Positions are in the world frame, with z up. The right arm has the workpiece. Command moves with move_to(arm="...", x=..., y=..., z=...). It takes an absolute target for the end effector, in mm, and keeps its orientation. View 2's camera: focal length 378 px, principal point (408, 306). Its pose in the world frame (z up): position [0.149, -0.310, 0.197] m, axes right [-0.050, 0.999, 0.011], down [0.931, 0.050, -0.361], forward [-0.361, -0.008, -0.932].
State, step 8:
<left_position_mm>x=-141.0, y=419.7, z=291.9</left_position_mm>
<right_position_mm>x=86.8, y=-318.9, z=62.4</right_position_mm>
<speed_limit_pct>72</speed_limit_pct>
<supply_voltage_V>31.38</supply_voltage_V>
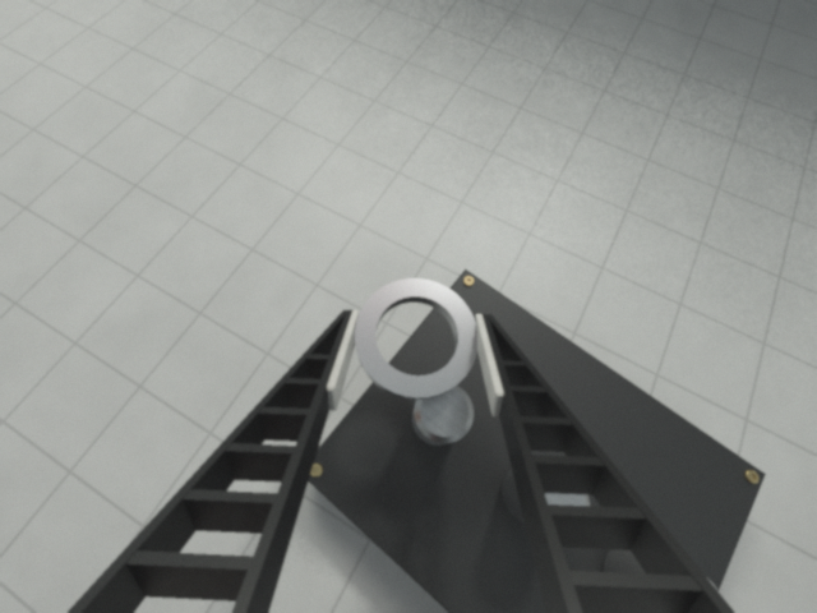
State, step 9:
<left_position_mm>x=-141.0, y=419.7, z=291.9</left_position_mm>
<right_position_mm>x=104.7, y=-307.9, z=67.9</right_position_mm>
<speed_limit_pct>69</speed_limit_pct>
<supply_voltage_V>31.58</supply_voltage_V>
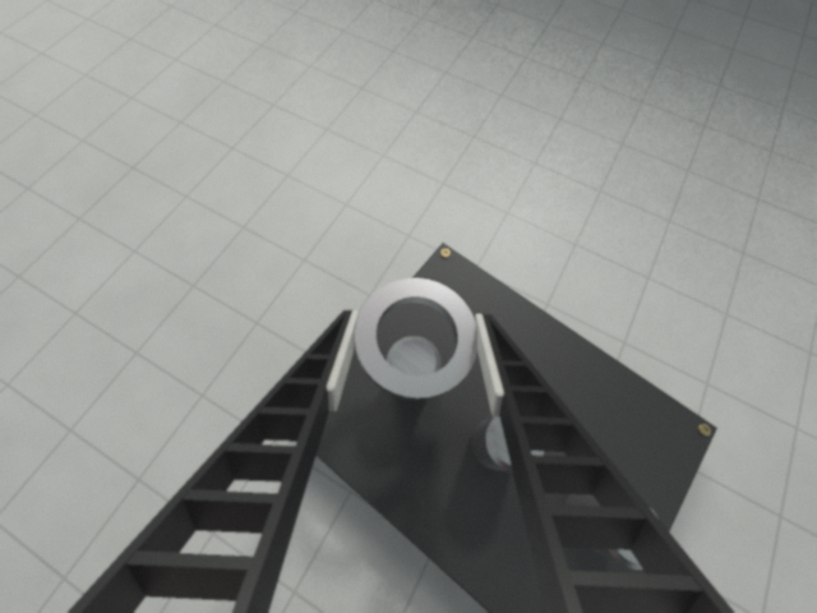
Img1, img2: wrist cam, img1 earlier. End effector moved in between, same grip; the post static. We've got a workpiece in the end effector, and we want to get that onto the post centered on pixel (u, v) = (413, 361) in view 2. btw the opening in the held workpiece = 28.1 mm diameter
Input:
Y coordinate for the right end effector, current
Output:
-307.9 mm
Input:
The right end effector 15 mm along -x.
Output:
move_to(arm="right", x=89.7, y=-307.9, z=67.9)
